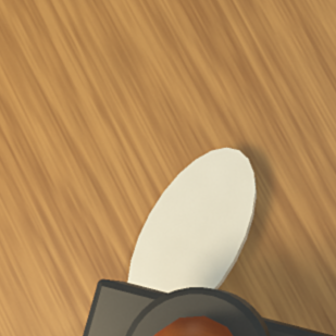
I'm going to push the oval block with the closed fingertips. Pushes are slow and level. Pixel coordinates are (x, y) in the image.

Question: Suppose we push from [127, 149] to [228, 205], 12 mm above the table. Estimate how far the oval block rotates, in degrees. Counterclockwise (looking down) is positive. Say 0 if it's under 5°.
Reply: -36
